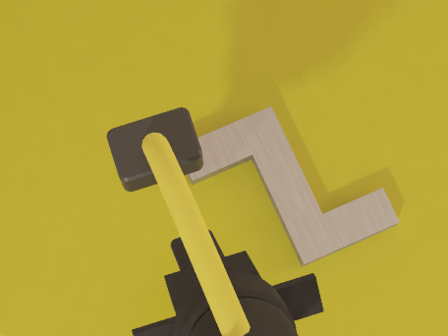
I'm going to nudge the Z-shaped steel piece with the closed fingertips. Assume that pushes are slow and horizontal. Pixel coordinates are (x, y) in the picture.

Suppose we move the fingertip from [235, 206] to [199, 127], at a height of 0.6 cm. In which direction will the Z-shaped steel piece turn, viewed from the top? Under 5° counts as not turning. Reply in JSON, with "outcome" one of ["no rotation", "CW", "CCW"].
{"outcome": "CW"}
